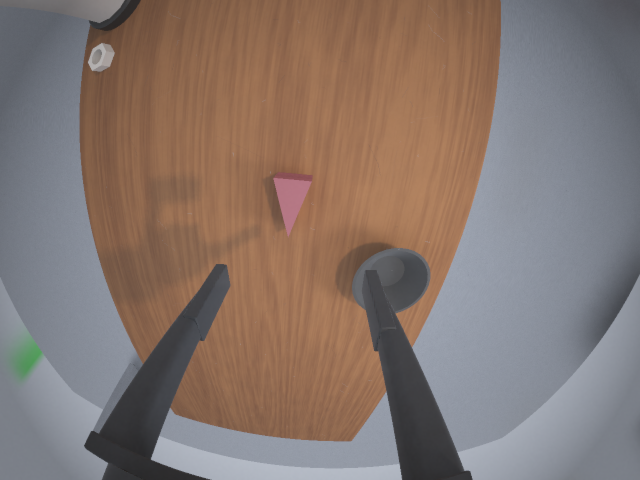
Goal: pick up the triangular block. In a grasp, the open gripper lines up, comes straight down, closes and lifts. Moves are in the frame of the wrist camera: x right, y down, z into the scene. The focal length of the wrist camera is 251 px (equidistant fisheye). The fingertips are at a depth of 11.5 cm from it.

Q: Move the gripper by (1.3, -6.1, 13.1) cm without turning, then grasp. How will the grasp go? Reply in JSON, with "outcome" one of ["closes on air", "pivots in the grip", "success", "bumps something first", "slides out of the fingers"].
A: {"outcome": "bumps something first"}

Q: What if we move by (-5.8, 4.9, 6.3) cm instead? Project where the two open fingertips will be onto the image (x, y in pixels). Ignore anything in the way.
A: (194, 321) and (270, 329)

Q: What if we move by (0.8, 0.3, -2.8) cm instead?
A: (224, 293) and (397, 299)

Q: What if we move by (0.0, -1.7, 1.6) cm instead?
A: (238, 240) and (358, 245)

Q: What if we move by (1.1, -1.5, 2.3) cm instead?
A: (262, 244) and (376, 247)
